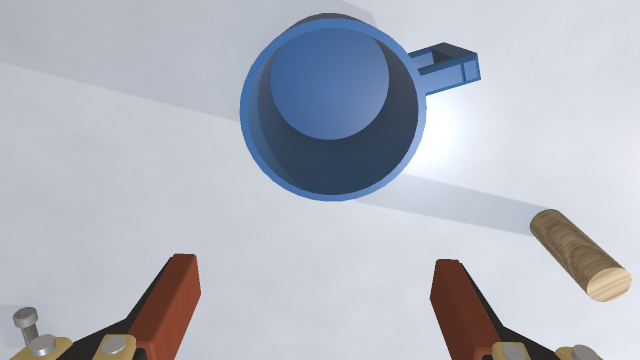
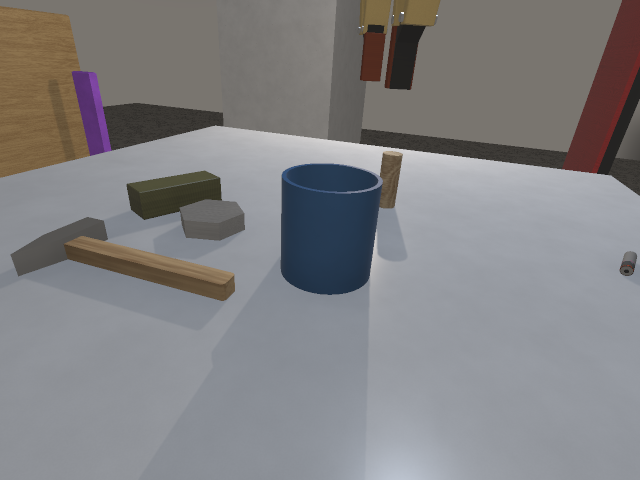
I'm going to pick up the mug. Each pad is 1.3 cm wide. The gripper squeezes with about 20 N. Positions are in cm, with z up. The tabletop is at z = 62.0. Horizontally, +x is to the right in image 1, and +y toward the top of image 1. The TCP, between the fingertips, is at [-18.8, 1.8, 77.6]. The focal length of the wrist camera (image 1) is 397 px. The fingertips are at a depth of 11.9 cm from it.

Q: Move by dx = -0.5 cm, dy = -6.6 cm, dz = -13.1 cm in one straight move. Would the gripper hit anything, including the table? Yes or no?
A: No

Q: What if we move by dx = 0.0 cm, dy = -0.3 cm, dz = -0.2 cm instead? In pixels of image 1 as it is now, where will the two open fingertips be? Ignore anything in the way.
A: [202, 278] and [429, 283]

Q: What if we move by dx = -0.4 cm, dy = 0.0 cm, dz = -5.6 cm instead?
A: [226, 192] and [389, 196]

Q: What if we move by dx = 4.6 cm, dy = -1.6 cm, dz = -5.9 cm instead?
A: [343, 221] and [498, 224]

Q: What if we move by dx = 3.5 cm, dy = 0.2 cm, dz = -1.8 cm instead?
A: [317, 235] and [523, 239]
